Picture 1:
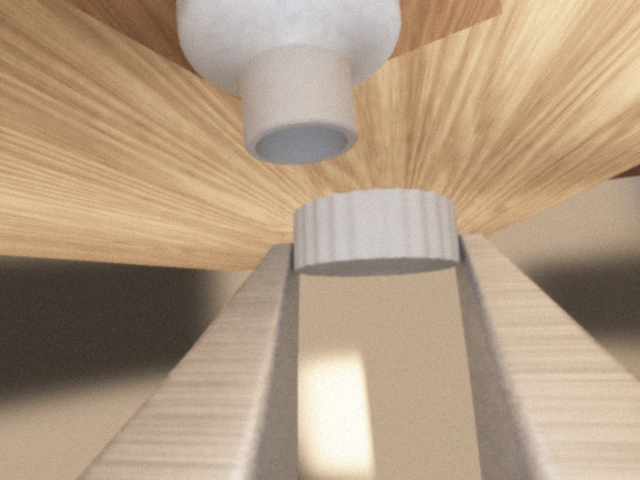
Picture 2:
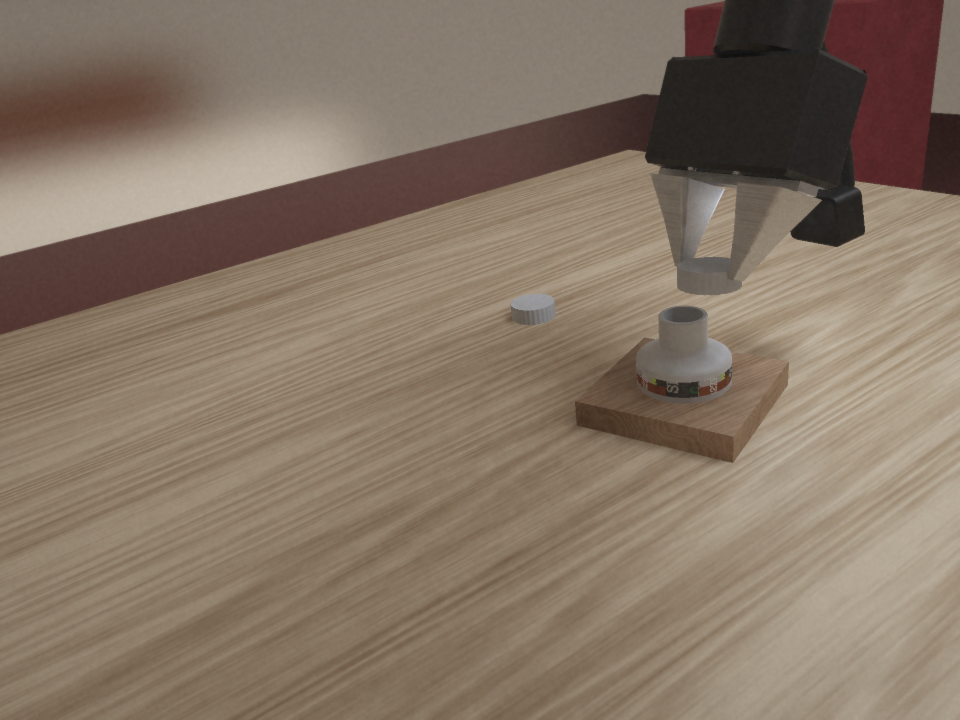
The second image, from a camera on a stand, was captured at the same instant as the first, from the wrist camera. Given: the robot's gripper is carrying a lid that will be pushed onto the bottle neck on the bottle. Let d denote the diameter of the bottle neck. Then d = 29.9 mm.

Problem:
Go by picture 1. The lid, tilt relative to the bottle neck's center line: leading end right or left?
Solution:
right
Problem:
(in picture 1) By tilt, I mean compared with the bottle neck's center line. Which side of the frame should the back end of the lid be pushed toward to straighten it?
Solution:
Right
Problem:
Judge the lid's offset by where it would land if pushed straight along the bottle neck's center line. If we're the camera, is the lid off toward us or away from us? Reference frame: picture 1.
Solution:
toward us
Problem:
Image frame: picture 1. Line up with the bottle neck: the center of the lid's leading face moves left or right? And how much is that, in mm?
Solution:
left, 15.6 mm
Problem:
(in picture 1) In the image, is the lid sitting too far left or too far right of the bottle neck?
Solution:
Right
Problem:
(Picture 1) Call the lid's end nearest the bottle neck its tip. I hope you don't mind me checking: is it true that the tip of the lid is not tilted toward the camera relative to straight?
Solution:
Yes
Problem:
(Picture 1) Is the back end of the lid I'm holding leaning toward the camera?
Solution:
Yes.
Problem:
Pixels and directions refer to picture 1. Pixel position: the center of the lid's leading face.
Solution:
[371, 213]
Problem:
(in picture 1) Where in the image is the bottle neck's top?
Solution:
[301, 146]
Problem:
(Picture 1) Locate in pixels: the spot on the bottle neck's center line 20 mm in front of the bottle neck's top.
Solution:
[308, 220]
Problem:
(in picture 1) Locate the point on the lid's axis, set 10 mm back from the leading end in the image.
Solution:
[374, 255]
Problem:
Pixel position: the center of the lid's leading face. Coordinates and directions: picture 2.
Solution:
[709, 286]
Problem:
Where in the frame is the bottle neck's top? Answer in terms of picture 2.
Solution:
[682, 314]
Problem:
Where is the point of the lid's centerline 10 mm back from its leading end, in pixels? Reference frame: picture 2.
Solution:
[709, 269]
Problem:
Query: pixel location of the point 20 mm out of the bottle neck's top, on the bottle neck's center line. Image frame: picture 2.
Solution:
[682, 284]
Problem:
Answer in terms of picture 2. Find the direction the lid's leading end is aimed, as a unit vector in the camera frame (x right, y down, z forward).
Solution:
[0.09, 0.93, 0.35]
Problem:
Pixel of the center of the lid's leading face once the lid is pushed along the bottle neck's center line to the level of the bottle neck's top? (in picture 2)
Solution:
[709, 318]
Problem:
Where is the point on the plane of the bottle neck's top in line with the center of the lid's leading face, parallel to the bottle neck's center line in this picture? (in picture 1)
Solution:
[361, 128]
